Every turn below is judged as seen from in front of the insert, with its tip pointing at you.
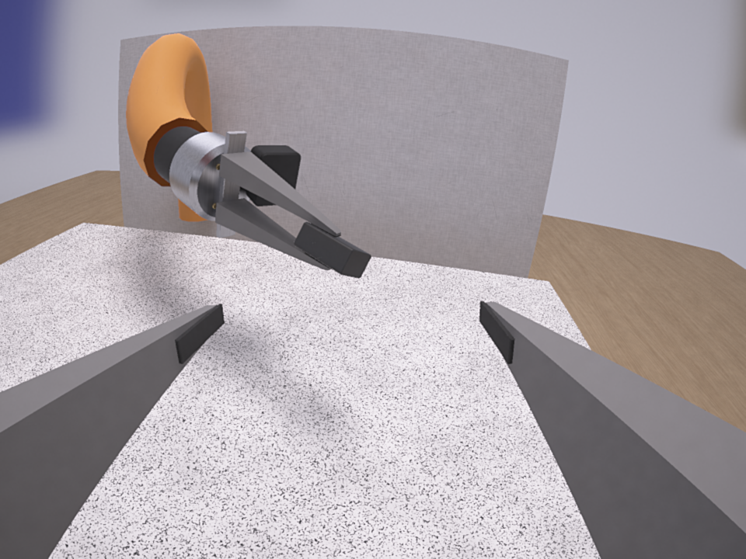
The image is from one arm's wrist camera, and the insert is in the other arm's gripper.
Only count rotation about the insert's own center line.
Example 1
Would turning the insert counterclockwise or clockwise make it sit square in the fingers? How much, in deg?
counterclockwise, 25°

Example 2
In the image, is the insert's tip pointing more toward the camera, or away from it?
toward

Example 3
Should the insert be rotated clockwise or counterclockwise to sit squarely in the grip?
counterclockwise
